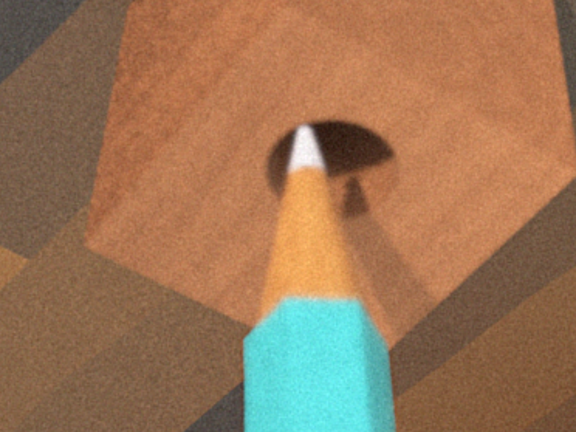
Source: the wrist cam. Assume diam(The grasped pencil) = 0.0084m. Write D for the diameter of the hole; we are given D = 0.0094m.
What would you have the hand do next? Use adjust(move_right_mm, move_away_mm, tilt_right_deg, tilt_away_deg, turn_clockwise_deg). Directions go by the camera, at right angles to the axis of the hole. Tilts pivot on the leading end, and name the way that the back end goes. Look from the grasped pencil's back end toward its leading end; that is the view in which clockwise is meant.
adjust(2.0, 3.6, -3, 0, 0)
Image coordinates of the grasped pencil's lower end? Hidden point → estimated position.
(304,131)
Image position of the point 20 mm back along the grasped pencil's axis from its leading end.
(316,348)
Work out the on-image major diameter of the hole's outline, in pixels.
134 px
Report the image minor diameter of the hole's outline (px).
100 px
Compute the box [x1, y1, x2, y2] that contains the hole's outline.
[265, 119, 399, 220]
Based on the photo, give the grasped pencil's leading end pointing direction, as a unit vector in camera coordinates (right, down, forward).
[-0.06, -0.65, 0.76]
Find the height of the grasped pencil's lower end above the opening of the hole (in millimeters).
0 mm
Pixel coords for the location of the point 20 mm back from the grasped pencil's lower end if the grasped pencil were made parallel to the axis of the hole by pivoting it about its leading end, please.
(295,349)
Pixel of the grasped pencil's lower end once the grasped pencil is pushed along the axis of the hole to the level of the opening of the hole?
(304,130)
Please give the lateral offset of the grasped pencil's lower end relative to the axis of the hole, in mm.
4 mm
